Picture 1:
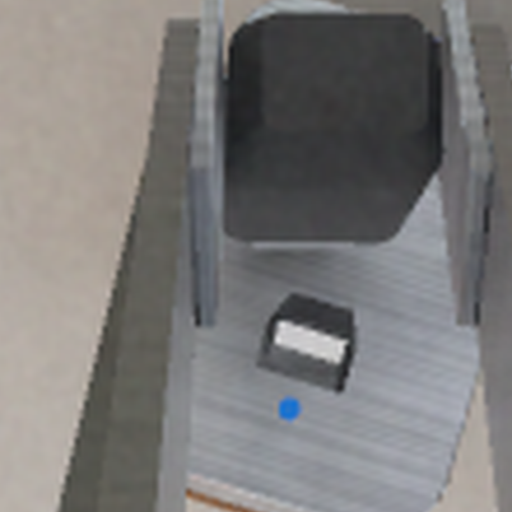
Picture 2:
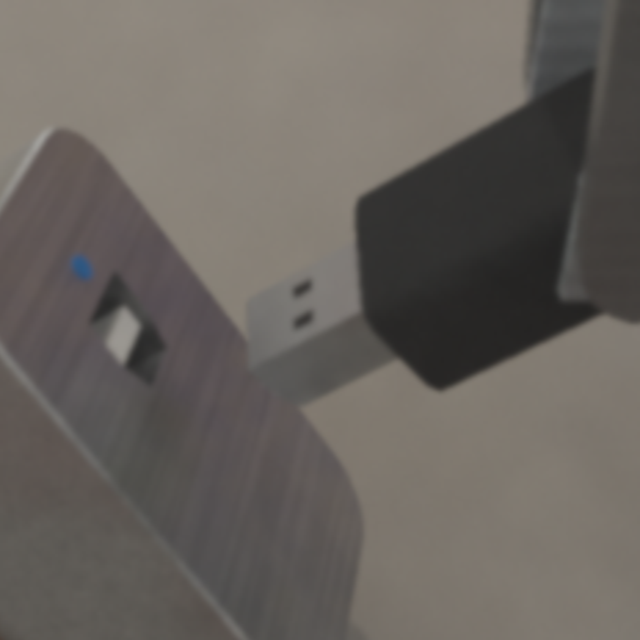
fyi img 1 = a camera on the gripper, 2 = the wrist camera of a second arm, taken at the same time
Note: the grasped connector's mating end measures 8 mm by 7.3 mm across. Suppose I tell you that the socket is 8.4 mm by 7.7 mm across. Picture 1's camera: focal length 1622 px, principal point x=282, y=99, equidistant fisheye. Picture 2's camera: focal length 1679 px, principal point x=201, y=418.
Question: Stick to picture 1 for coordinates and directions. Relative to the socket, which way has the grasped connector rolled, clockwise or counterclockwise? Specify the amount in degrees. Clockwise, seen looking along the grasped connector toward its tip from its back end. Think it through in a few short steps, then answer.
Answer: Across its tip, its midline runs from x=253, y=209 to x=343, y=210
Matched to the socket, that would run from x=255, y=196 to x=341, y=223
So it's rolled about 17° counterclockwise
Final answer: 17° counterclockwise
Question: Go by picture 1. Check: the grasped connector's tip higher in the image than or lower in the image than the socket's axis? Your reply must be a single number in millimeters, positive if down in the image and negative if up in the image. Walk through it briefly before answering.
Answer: Tip at x=298, y=210, socket at x=310, y=340
Gap along the axis ≈ 6.1 mm
Pushed straight in, it lands at x=293, y=225
Its miss has a component of 115.0 px up in the image
Scale that way ≈ 10.69 px/mm
Offset = 115.0 / 10.69 = 10.8 mm
Final answer: -10.8
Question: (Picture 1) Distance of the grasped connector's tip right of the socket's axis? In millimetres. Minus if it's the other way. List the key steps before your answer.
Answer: Tip at x=298, y=210, socket at x=310, y=340
Gap along the axis ≈ 6.1 mm
Pushed straight in, it lands at x=293, y=225
Its miss has a component of 17.3 px left
Scale that way ≈ 10.87 px/mm
Offset = 17.3 / 10.87 = 1.6 mm
Final answer: -1.6
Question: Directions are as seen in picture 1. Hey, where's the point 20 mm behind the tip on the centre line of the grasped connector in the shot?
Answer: x=319, y=149
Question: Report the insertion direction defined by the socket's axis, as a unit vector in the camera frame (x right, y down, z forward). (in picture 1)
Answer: [-0.07, 0.30, 0.95]
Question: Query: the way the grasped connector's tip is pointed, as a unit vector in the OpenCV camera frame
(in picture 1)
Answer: [-0.07, 0.30, 0.95]
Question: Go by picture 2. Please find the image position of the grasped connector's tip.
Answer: x=272, y=359
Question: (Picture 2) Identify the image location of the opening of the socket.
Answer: x=131, y=332
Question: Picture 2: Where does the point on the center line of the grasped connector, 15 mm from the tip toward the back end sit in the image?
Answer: x=426, y=279
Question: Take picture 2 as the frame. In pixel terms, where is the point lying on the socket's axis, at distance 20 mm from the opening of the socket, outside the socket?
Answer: x=337, y=217
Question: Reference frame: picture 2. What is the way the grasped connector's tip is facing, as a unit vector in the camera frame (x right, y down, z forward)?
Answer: [-0.79, 0.40, 0.47]
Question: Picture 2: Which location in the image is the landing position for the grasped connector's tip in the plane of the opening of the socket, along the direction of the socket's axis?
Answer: x=213, y=389
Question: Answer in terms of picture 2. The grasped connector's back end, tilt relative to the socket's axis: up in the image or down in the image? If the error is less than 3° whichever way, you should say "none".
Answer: none
